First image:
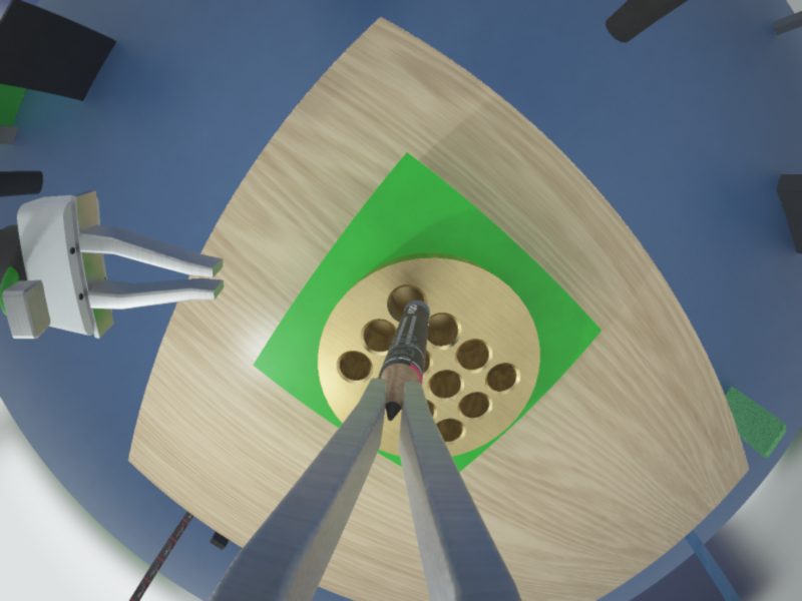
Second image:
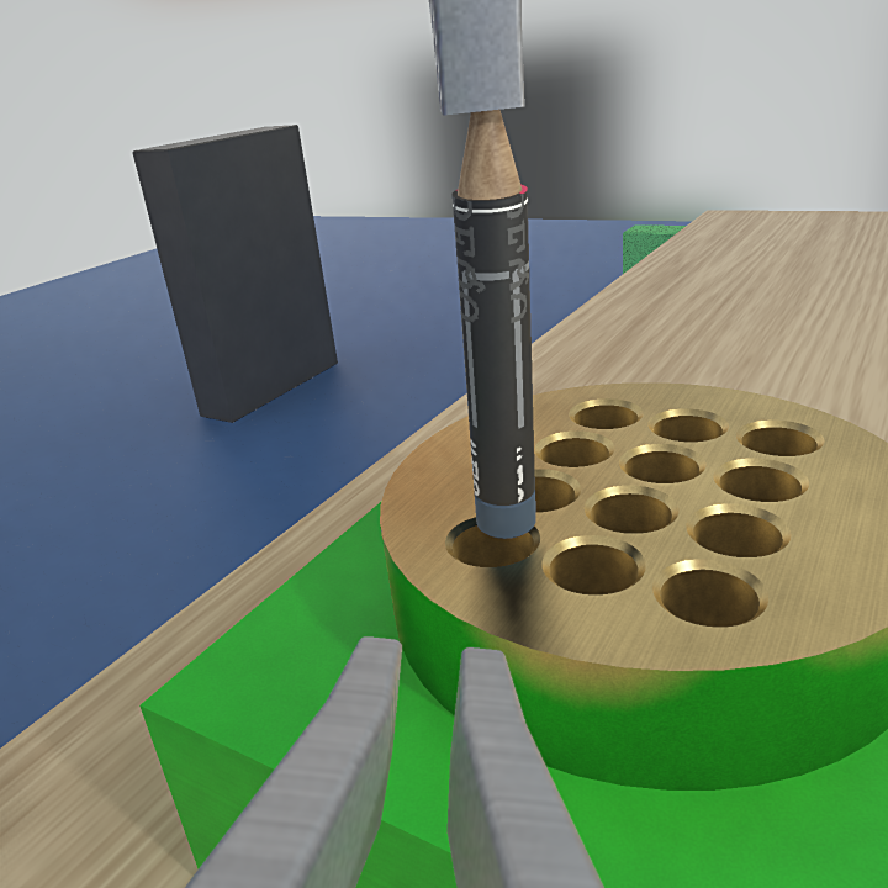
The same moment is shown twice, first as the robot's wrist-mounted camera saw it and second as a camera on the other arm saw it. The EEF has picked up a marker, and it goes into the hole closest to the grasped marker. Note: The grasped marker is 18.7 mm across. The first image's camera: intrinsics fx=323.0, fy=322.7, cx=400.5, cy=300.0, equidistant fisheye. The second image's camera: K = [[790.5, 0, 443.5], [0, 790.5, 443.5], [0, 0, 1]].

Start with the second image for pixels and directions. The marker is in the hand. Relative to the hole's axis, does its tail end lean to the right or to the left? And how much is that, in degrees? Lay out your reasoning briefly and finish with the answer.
Leading end at [506, 522]
50 mm back along its center line: [499, 379]
If it were straight, that would be at [495, 373]
The difference has a component of 3.1 px to the right
At about 3.53 px/mm, that's 3.1 / 3.53 = 0.9 mm
Its tail end leans asin(0.9 / 50) = 1° that way, so its leading end points to the left
Answer: 1° right
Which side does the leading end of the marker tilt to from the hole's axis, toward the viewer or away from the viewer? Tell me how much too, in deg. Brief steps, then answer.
If it were straight, the marker would be seen about 58° from end-on
It's seen about 53° from end-on
Its tail end leans 58 - 53 = 5° toward the viewer, so its leading end points away from the viewer
Answer: 5° away
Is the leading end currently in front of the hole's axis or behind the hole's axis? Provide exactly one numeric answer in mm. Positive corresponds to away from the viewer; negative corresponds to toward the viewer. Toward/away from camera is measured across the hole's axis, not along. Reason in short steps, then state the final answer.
The second image: leading end at [506, 522], hole at [492, 539]
The first image: leading end at [417, 312], hole at [407, 304]
Let g be the gap along the axis, d the offset away from the second image's camera, and s the offset to the right in the second image
s ≈ 4.6 mm
In the second image it looks 5.0 mm out along the axis: 0.84 g + 0.55 d - 0.01 s = 5.0
In the first image it looks 7.4 mm across the axis (right is positive): 1.0 d - 0.1 s = 7.4
Solving: g = 0.9 mm, d = 7.9 mm
Answer: 7.9
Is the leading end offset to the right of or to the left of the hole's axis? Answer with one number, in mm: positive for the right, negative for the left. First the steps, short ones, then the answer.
Leading end at [506, 522], hole at [492, 539]
Gap along the axis ≈ 0.8 mm
Pushed straight in, it lands at [506, 524]
Its miss has a component of 14.9 px to the right
Scale that way ≈ 3.23 px/mm
Offset = 14.9 / 3.23 = 4.6 mm
Answer: 4.6
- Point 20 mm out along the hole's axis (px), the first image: [406, 312]
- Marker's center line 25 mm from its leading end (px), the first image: [414, 323]
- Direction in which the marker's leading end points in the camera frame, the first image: [0.12, -0.24, 0.96]
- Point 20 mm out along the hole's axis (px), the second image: [487, 482]
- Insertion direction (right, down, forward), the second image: [0.10, 0.89, 0.44]
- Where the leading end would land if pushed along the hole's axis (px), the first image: [417, 312]
